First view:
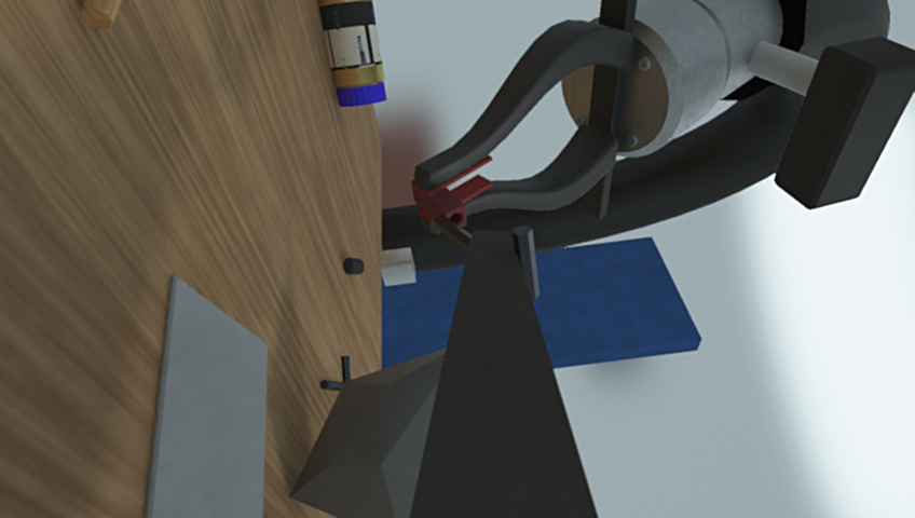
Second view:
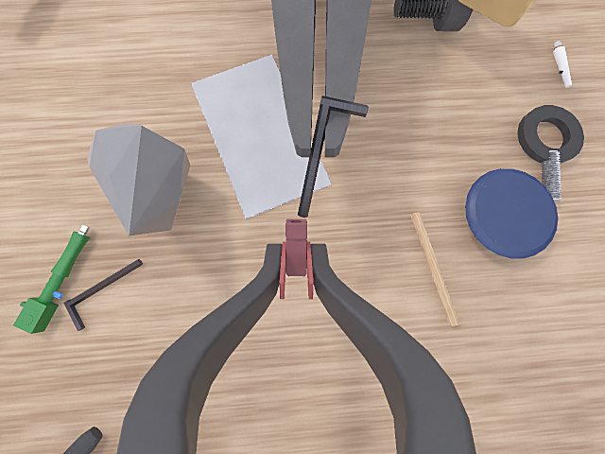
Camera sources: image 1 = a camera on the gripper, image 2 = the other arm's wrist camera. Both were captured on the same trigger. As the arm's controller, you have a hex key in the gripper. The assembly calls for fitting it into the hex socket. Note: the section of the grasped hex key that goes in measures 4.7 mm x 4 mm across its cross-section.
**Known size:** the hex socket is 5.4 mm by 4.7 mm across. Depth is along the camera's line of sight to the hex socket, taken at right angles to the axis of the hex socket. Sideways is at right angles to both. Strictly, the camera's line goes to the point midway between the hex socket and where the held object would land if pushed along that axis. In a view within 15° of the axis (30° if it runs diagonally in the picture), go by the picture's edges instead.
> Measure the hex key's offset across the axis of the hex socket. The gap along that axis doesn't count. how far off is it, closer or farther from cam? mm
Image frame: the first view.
closer, 5.3 mm
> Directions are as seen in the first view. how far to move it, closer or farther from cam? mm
farther, 5.3 mm
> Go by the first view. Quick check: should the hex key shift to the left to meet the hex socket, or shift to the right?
It should shift to the right.
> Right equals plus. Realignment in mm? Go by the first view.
4.0 mm
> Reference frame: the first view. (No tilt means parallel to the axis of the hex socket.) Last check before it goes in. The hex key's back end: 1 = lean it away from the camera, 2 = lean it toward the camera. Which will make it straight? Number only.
1
